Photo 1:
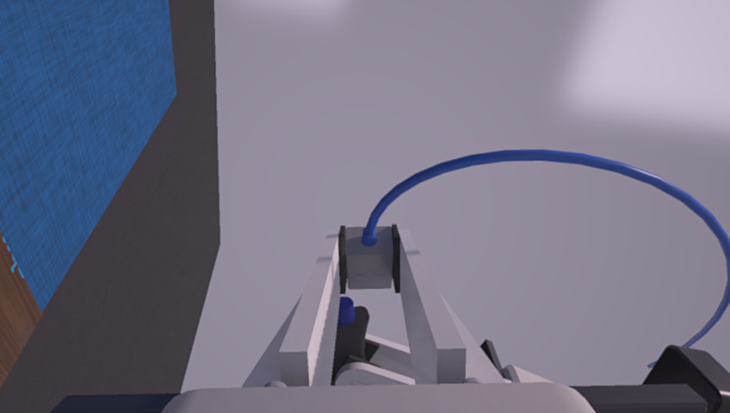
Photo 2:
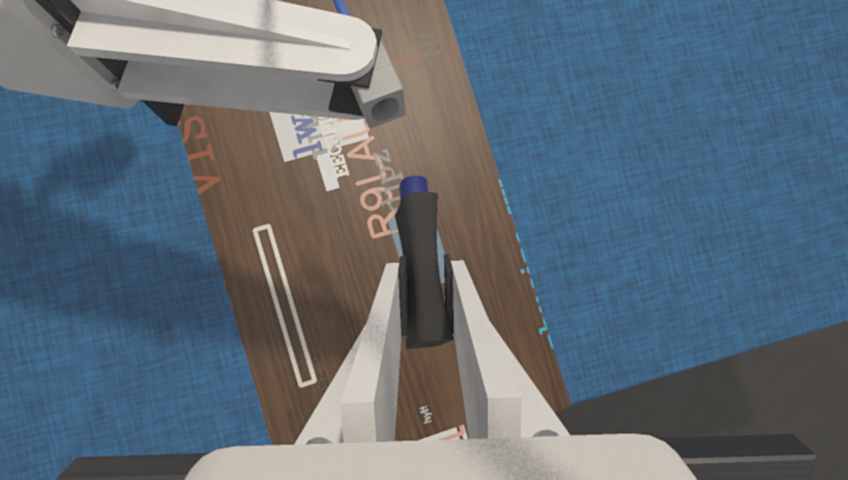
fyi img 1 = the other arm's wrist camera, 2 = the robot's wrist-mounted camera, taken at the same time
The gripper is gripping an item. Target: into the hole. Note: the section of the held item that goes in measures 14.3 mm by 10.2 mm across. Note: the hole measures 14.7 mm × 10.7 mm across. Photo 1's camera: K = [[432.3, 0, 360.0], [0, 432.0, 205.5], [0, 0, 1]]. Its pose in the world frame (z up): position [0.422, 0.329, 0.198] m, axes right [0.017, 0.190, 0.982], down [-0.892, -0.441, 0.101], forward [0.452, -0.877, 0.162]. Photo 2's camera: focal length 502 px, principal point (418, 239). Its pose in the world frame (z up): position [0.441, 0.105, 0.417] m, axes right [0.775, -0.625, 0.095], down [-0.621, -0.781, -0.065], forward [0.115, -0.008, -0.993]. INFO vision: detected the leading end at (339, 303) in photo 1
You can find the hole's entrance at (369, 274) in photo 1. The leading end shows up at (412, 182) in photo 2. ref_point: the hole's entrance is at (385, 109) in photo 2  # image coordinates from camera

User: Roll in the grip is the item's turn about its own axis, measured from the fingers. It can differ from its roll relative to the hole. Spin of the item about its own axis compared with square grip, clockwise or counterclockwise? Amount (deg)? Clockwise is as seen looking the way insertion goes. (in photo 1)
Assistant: 13° clockwise
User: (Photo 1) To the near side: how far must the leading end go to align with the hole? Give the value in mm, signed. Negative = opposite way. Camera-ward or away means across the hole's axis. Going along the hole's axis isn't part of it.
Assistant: +1.4
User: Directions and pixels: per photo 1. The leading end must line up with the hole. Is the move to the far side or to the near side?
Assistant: Near side
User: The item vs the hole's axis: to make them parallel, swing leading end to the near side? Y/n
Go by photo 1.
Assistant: Yes
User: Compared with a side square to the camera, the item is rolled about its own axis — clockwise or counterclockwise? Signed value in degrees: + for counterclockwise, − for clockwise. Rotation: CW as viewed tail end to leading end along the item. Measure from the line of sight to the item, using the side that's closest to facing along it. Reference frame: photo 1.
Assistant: -6
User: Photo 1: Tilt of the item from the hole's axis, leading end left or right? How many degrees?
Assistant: 0°
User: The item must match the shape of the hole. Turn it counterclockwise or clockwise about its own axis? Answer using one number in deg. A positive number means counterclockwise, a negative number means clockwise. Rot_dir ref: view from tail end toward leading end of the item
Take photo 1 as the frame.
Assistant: +13
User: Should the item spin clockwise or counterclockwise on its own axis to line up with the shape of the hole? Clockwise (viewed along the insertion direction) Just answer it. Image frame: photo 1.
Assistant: Counterclockwise
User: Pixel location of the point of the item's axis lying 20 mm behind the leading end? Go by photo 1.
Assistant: (342, 333)
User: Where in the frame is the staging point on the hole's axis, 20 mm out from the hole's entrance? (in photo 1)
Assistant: (370, 298)
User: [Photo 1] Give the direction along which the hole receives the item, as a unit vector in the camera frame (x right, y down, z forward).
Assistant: [-0.03, -0.69, -0.72]
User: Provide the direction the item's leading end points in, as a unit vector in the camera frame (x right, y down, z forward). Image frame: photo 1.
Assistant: [-0.06, -0.87, -0.49]
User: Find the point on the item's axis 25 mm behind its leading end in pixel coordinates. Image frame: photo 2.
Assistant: (418, 245)
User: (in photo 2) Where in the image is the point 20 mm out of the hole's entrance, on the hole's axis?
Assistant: (405, 156)
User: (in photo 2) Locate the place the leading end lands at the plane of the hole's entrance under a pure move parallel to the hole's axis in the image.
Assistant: (389, 128)
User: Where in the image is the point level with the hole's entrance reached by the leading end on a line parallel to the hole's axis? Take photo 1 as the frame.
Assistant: (335, 274)
